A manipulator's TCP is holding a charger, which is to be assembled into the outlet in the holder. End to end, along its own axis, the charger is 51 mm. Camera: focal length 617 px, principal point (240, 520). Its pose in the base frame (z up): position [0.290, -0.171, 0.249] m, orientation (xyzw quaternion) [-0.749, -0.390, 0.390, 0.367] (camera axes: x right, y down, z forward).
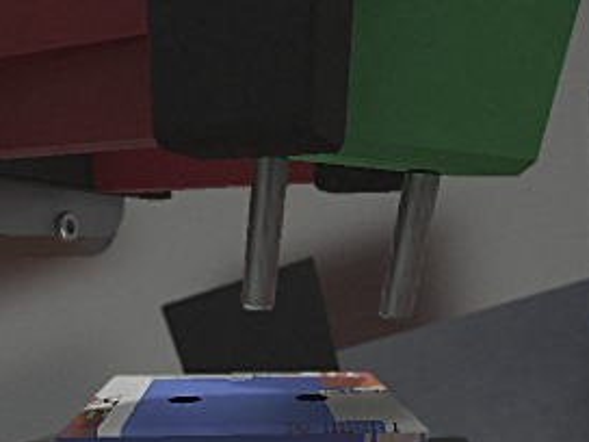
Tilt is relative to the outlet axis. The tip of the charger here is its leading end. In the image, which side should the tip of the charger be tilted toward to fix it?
Right

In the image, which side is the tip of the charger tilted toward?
Left

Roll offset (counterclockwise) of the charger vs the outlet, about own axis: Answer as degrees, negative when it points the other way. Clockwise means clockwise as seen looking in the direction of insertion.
6

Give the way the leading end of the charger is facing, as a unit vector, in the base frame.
[-0.19, -0.33, -0.92]

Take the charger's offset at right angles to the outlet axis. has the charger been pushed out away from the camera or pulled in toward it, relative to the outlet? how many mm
pulled in toward the camera, 3.4 mm

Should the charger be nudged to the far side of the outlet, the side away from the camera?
Yes

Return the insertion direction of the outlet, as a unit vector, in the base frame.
[-0.07, -0.28, -0.96]

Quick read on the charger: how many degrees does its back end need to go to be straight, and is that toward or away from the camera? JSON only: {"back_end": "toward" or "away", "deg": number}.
{"back_end": "away", "deg": 4}

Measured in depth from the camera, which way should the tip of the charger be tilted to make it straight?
Toward the camera

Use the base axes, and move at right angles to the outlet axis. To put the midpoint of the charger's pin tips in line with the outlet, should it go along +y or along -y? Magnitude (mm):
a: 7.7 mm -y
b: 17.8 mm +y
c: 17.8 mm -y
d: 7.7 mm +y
a

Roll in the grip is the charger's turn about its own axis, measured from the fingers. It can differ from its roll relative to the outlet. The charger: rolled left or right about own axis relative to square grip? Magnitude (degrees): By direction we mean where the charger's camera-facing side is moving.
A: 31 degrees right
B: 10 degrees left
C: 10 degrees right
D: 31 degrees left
A

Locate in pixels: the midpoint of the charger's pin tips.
(326, 312)

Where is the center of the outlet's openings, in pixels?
(248, 398)

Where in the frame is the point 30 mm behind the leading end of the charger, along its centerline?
(367, 34)

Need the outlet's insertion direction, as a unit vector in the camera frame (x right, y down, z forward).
[0.02, 0.92, 0.40]

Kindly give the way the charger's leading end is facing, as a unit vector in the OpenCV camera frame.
[-0.09, 0.88, 0.48]

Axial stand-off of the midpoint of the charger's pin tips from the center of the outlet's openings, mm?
12.4 mm

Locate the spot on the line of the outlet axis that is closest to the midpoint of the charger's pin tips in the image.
(247, 311)

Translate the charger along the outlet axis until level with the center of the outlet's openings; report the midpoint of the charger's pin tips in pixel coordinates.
(323, 404)

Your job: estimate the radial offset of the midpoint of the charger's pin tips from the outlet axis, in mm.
11.5 mm
